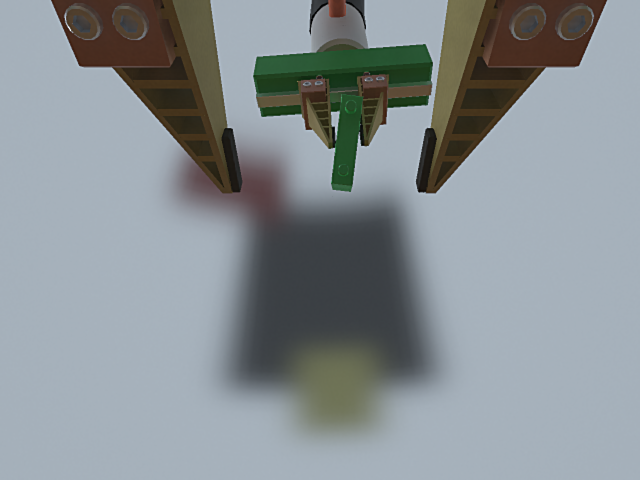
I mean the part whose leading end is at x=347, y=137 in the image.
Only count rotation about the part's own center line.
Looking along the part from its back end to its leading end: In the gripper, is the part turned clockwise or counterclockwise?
Counterclockwise
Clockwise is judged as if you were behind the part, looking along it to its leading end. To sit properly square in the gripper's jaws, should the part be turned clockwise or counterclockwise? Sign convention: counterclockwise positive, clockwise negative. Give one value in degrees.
-10
